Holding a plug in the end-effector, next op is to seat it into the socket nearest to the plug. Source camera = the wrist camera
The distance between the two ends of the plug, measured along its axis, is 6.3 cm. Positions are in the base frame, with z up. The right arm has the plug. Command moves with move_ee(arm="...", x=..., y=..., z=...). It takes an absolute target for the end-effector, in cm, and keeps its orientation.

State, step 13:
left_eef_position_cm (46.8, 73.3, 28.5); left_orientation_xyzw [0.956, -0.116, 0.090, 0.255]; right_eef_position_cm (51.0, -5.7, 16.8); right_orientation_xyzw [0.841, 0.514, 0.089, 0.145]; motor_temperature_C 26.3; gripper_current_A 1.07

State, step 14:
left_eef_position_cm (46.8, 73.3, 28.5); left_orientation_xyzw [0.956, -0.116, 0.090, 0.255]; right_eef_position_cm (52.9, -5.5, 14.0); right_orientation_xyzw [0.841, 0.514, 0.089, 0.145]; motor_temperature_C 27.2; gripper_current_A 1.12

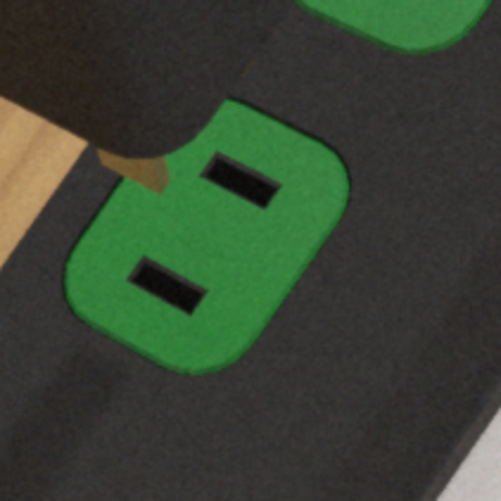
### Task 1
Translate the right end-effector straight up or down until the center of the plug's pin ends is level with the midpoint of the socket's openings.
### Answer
move_ee(arm="right", x=52.9, y=-5.5, z=12.3)

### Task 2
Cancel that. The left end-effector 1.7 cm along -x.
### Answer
move_ee(arm="left", x=45.1, y=73.3, z=28.5)
